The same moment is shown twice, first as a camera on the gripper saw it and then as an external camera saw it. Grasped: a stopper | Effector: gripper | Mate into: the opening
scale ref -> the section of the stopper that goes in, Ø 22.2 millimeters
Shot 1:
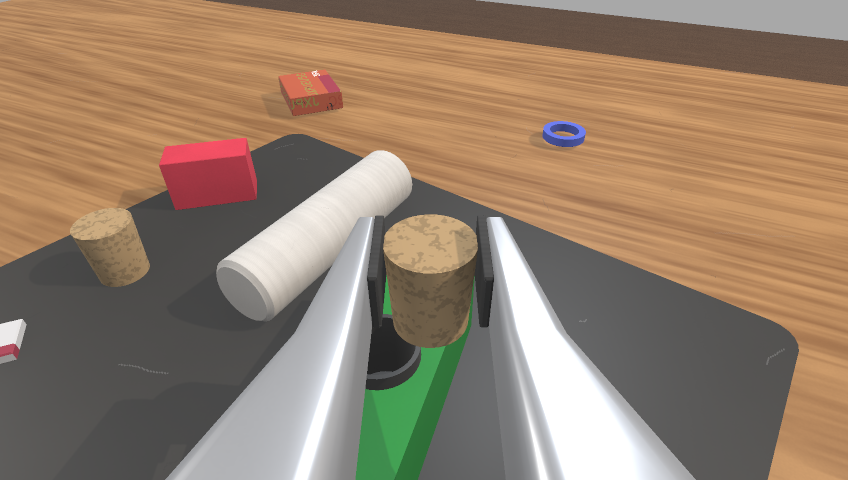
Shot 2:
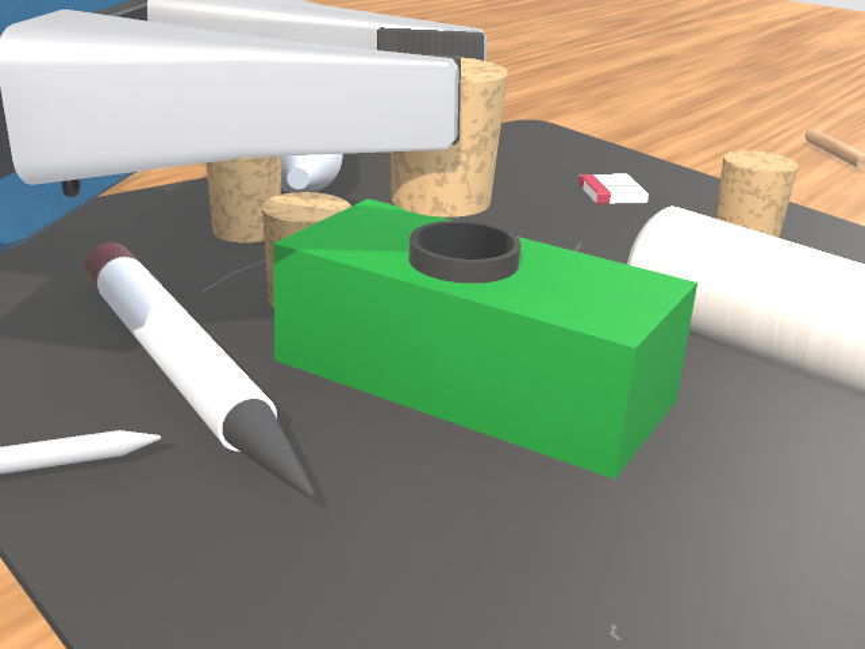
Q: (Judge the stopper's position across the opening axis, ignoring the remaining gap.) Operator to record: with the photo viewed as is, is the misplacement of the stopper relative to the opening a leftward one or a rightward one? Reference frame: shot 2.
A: Leftward
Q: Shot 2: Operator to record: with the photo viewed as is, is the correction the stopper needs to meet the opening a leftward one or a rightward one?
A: Rightward
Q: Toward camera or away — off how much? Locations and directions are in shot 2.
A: 14.8 mm toward the camera.
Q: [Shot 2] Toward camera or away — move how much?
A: 14.8 mm away from the camera.
